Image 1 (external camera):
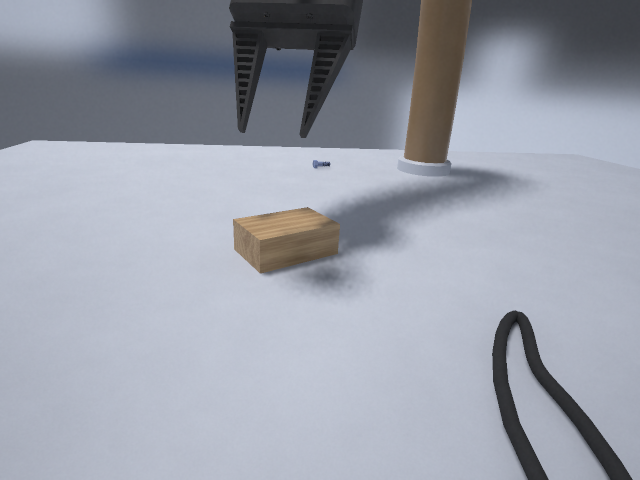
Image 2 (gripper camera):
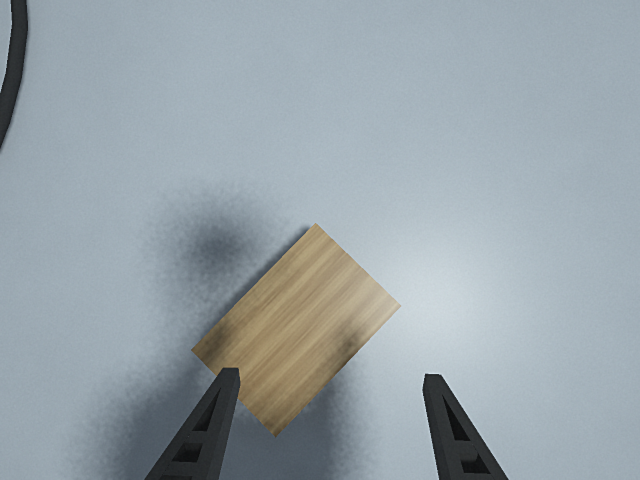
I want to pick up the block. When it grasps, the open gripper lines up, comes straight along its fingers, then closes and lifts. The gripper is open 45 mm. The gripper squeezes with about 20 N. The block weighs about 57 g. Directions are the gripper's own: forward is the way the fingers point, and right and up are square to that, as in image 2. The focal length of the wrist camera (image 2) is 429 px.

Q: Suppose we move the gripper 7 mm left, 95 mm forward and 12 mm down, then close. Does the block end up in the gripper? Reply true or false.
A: false

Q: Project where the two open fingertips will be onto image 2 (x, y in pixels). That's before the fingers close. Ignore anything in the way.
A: [268, 231] and [367, 233]

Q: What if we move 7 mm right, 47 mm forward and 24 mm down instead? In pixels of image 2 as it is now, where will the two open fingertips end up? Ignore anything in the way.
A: [289, 324] and [412, 327]

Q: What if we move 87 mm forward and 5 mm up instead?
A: [280, 204] and [389, 206]

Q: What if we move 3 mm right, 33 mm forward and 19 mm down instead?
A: [272, 339] and [407, 343]

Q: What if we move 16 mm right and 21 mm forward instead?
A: [310, 320] and [468, 324]

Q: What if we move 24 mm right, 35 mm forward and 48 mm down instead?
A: [333, 396] and [455, 400]
